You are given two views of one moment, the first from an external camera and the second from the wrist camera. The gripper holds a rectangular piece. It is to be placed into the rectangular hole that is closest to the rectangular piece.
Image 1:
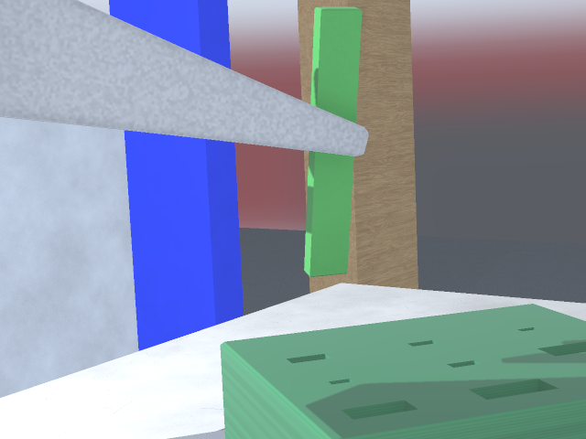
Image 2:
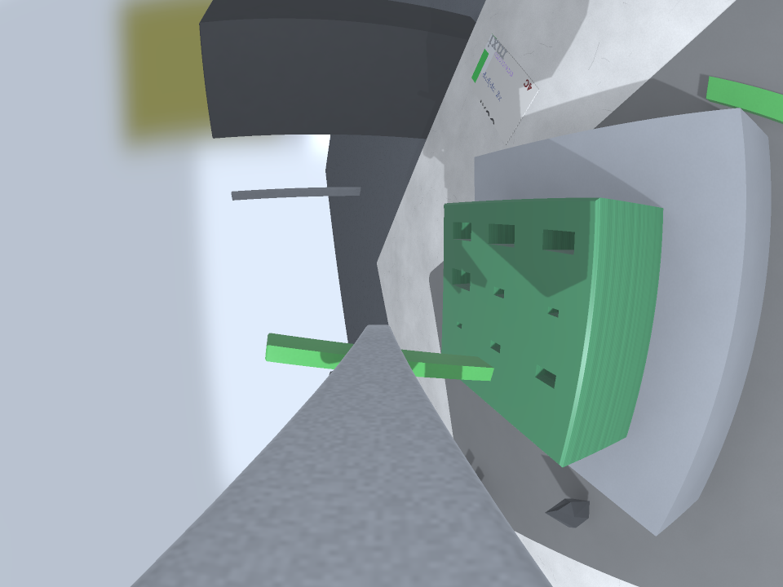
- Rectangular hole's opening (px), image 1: (308, 358)
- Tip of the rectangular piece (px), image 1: (325, 272)
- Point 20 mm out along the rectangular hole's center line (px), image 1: (305, 285)
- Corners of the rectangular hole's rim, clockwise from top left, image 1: (286, 358), (324, 353), (331, 358), (292, 363)
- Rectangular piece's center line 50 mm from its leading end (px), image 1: (334, 83)
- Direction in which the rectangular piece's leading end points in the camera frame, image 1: [-0.03, 0.94, 0.33]
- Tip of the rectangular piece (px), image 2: (484, 368)
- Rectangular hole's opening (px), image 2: (545, 376)
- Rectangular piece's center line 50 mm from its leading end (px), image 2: (332, 354)
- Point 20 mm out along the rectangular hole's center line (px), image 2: (499, 387)
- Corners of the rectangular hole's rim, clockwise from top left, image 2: (536, 364), (556, 375), (554, 388), (534, 376)
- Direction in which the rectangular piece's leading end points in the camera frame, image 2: [0.93, 0.15, 0.32]
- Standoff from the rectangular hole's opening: 24.0 mm
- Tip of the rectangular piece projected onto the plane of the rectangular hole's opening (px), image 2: (540, 357)
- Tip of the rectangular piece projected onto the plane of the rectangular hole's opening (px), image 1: (329, 362)

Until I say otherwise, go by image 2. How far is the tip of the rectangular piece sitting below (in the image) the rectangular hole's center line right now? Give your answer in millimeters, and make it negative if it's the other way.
-7.0

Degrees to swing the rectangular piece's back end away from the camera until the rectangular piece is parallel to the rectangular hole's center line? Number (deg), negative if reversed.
+6

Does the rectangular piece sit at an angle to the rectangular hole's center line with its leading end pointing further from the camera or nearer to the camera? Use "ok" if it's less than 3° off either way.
Further

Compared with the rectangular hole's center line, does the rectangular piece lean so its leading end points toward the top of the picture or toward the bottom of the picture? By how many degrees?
Down, 11°

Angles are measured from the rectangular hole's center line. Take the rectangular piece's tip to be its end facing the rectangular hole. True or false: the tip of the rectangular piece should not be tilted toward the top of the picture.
False
